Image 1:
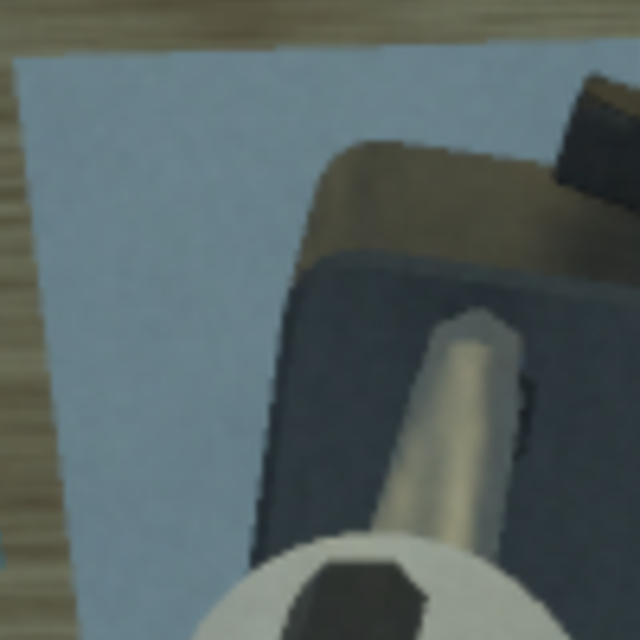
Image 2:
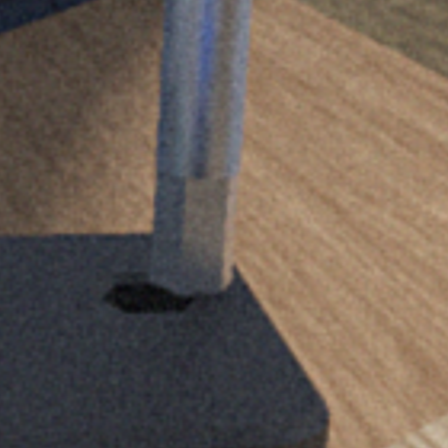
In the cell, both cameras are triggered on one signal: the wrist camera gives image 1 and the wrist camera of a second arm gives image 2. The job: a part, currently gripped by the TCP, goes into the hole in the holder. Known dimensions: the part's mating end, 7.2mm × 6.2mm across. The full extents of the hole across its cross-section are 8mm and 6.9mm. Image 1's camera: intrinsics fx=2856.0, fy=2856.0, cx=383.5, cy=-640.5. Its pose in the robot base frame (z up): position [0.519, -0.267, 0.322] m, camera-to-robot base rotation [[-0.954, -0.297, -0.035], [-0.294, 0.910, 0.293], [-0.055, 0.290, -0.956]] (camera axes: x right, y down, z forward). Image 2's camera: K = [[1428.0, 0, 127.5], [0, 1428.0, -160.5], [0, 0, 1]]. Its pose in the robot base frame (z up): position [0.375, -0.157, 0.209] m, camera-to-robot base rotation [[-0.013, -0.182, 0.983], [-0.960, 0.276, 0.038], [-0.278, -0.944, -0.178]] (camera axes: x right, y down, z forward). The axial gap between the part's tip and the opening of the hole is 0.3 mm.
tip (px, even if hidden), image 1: [476, 357]
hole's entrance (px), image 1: [472, 410]
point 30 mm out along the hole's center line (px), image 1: [468, 570]
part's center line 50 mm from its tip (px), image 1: [418, 611]
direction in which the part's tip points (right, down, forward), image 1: [0.09, 0.08, 0.99]
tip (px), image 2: [190, 285]
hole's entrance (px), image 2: [146, 291]
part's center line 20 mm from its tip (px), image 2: [205, 48]
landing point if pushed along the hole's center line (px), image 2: [190, 289]
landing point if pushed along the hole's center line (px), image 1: [476, 355]
